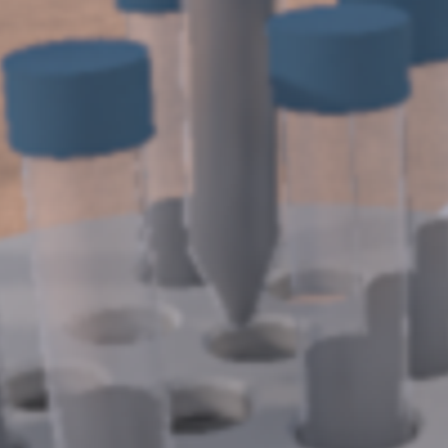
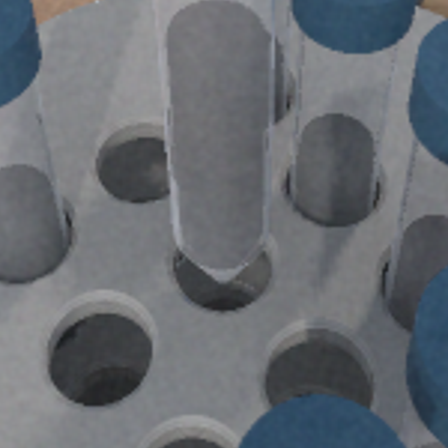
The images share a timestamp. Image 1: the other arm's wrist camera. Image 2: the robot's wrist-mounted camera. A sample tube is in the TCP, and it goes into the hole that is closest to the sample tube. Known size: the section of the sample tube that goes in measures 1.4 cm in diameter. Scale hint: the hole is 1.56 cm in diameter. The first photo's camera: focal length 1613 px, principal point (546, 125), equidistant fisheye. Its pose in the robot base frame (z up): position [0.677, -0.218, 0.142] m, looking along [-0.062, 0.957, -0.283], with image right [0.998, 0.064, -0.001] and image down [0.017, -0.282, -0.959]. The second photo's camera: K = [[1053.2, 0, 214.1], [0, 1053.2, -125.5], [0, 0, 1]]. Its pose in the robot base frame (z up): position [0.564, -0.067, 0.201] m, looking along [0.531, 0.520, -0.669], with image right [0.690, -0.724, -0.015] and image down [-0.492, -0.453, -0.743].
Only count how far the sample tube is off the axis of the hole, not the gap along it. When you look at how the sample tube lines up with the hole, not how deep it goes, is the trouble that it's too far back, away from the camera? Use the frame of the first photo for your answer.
No
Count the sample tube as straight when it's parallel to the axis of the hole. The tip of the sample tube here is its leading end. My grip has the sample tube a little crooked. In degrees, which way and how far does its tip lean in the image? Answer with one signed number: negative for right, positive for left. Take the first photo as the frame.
2.0°
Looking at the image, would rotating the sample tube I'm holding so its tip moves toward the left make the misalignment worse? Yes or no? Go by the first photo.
Yes
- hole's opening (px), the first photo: (261, 337)
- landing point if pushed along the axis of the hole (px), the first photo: (241, 343)
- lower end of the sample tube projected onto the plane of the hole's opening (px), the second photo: (223, 279)
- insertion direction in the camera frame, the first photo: [0.00, 0.96, 0.28]
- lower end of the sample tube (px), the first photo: (240, 327)
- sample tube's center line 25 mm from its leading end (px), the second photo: (220, 173)
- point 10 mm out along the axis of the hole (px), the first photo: (256, 273)
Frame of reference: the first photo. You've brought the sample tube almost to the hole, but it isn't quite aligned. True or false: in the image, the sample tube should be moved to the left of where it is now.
False
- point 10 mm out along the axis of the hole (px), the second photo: (222, 225)
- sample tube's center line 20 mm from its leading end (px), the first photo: (235, 193)
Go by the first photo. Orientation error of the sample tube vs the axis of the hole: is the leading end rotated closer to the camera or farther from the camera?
closer
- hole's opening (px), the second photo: (223, 259)
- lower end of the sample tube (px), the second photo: (223, 271)
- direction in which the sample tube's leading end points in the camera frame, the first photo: [-0.03, 0.97, 0.25]
